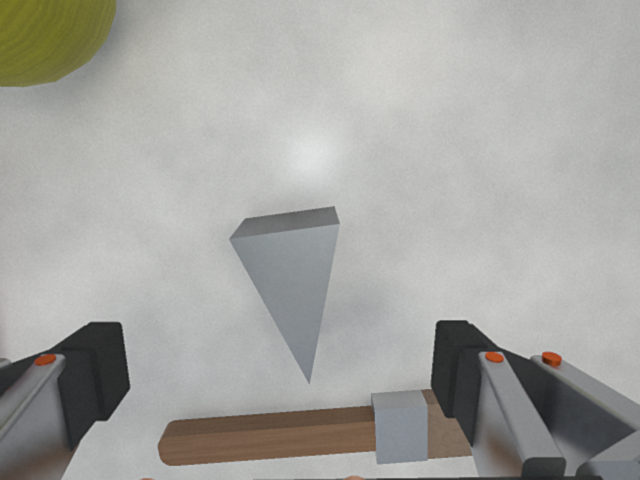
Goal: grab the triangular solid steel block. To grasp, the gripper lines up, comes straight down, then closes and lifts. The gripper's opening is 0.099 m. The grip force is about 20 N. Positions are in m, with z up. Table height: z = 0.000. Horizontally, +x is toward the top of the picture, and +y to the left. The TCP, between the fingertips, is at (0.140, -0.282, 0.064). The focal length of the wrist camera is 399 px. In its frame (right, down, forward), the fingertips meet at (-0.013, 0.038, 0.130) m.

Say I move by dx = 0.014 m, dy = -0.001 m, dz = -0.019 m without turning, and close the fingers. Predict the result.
The fingers miss it, and close on air.

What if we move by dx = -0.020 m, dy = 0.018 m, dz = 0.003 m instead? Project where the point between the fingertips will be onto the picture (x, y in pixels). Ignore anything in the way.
(226, 413)

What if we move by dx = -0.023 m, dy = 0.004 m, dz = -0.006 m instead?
(272, 403)

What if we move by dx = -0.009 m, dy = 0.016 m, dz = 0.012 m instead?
(224, 406)

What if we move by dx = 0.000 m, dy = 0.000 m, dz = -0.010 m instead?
(283, 340)
